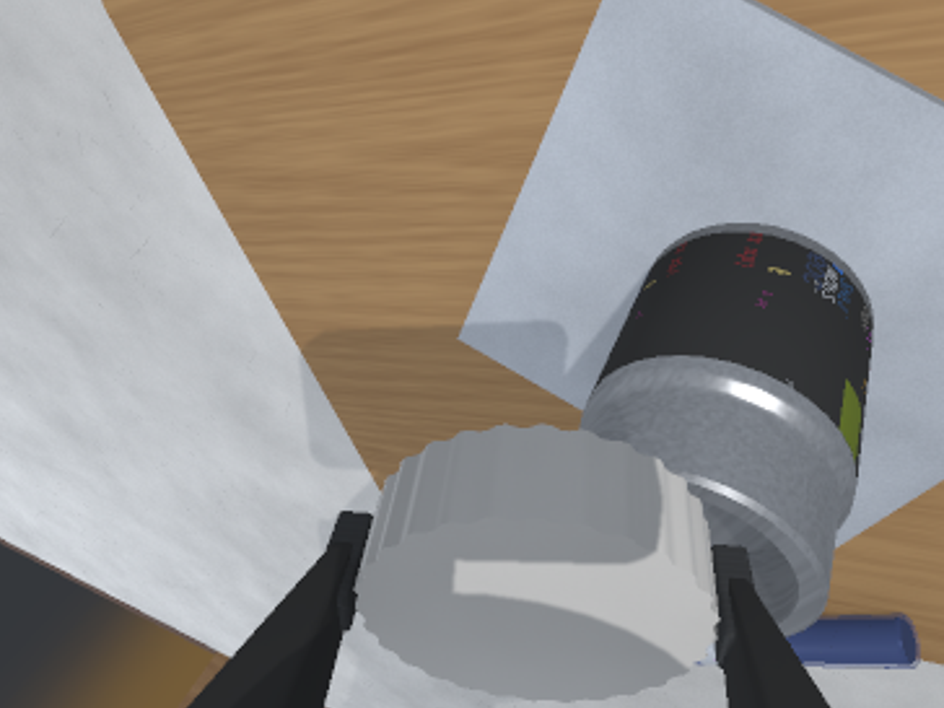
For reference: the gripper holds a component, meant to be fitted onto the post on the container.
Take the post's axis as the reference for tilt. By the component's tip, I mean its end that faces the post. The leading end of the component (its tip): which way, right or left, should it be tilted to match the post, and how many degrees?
Right, 18°
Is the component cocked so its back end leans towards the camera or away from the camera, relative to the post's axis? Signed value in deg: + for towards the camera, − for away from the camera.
3
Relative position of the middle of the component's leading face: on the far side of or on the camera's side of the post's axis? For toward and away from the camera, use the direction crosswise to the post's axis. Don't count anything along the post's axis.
camera's side
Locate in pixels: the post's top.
x=679, y=563
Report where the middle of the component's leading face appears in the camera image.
x=540, y=532
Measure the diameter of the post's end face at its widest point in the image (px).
279
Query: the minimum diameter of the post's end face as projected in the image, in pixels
143
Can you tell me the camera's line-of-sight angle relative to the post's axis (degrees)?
59
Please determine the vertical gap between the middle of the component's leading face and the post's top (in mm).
10.8
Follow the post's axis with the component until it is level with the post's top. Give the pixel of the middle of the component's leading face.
x=562, y=484
